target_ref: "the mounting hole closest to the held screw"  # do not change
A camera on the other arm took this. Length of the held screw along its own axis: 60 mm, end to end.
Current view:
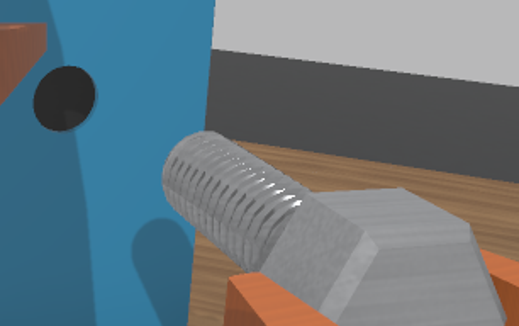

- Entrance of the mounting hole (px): [66, 99]
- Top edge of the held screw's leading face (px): [201, 133]
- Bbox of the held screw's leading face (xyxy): [163, 133, 237, 212]
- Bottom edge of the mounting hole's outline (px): [66, 133]
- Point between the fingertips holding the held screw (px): [337, 284]
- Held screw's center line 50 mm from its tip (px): [365, 297]
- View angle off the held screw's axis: 31 deg
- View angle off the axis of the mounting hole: 26 deg
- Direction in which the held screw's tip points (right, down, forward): [-0.31, -0.13, 0.94]
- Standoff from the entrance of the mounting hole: 67 mm
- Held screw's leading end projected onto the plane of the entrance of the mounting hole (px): [65, 81]
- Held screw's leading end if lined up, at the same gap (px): [200, 197]

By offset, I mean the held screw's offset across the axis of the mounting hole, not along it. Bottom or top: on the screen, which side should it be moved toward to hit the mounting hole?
bottom

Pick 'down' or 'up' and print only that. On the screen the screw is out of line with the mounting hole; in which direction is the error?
up

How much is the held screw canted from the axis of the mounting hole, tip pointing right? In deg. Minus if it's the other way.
5

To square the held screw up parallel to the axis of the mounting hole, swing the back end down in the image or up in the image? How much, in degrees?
Down, 2 deg

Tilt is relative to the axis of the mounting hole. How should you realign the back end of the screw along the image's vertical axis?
Tilt it down
